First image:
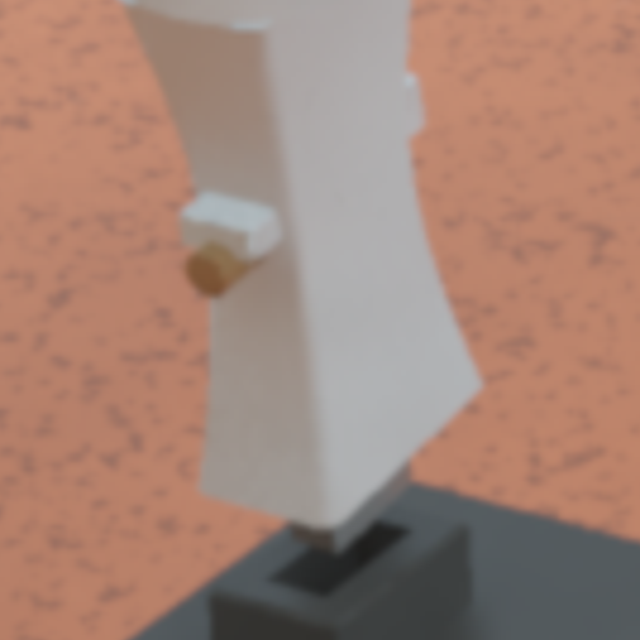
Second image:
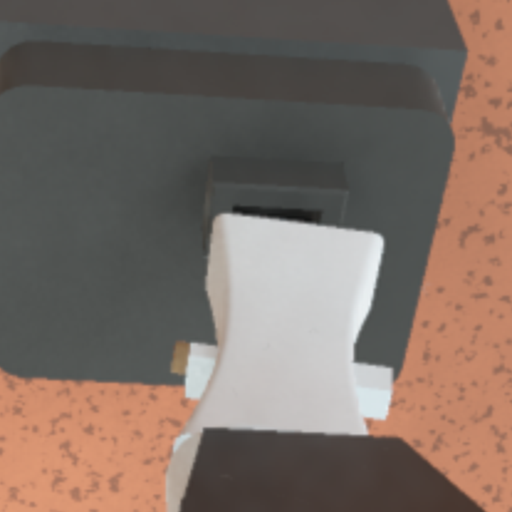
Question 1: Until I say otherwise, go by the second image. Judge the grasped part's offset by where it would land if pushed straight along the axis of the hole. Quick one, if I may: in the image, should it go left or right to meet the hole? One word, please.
left
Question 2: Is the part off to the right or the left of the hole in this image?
The right
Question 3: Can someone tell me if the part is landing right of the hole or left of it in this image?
It's landing right of it.
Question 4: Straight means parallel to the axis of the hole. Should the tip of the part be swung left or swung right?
It should be swung left.
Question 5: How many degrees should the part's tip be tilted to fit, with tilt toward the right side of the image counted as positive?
-8°
